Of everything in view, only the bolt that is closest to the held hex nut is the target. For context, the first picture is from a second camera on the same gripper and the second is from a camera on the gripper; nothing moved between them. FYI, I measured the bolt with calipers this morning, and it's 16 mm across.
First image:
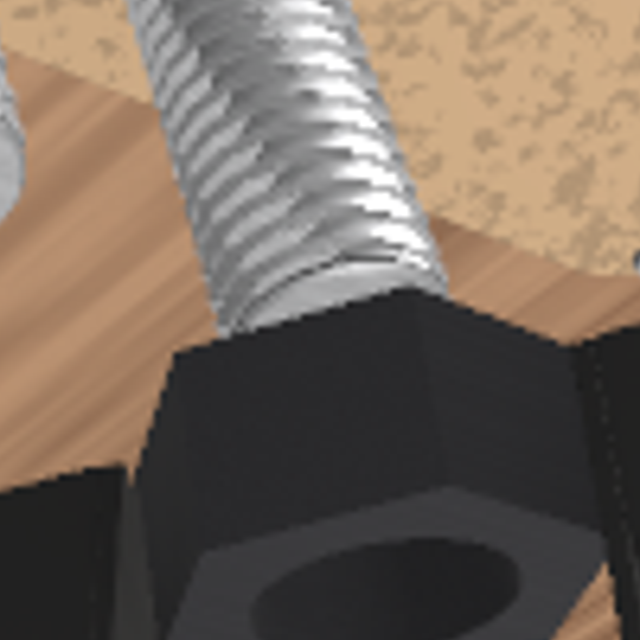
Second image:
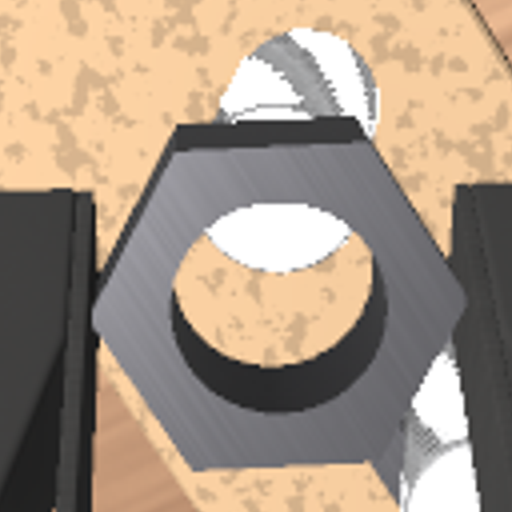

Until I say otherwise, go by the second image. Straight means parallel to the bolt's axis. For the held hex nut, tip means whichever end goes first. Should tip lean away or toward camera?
toward
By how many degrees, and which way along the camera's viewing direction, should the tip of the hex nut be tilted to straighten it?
4° toward the camera
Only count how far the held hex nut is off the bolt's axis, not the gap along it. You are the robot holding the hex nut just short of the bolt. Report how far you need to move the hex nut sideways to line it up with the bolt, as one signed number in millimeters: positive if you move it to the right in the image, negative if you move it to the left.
-2 mm
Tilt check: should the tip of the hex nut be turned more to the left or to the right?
right
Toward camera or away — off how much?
5 mm away from the camera.
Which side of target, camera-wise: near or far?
Far.
